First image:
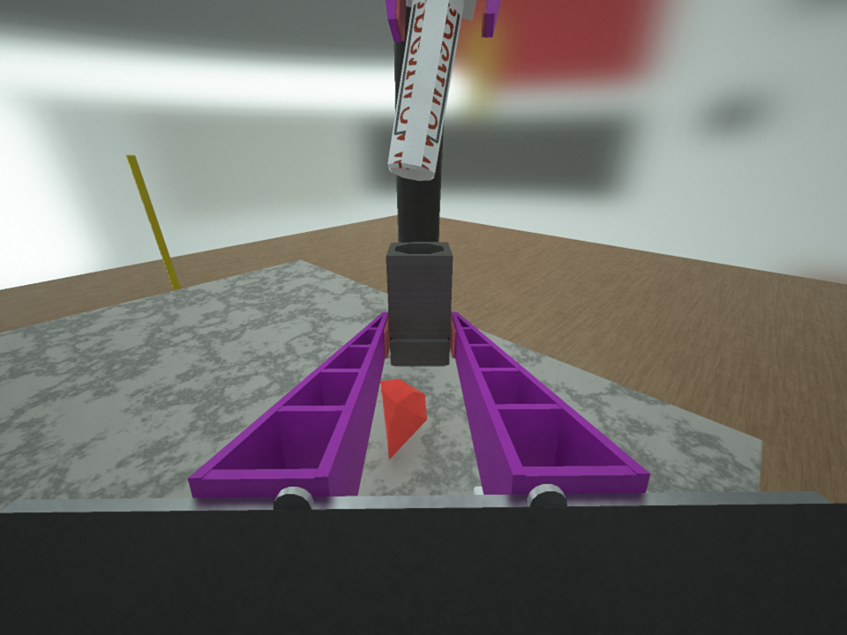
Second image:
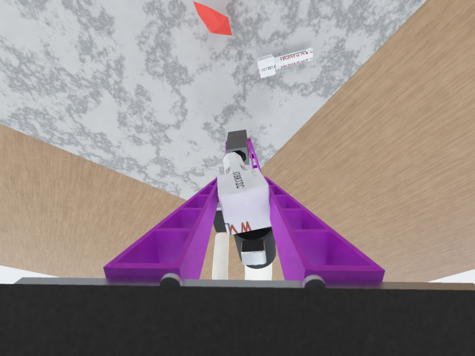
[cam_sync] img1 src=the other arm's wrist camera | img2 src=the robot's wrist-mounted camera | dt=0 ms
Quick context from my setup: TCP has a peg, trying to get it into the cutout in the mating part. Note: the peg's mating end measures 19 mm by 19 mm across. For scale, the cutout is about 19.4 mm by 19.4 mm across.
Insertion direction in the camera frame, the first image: [0.00, 0.92, 0.40]
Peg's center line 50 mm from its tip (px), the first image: (432, 41)
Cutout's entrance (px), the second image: (237, 157)
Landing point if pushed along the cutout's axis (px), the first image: (411, 241)
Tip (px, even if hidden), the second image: (232, 161)
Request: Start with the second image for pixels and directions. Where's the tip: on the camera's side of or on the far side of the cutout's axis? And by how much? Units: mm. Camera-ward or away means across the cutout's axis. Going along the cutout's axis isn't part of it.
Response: Camera's side, 13.0 mm
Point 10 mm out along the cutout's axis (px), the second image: (237, 162)
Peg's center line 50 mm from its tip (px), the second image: (237, 179)
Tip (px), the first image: (411, 174)
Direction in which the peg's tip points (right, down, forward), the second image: [-0.11, -0.38, 0.92]
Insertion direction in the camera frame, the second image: [0.02, -0.63, 0.77]
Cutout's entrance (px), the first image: (419, 248)
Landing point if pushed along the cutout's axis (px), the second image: (233, 147)
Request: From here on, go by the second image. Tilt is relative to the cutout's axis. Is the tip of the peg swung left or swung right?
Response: It's swung left.
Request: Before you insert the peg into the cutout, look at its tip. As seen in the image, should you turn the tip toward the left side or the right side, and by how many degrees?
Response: The right side, 6.7 degrees
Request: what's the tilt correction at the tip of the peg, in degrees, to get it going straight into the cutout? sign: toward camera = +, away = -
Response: +17.0°
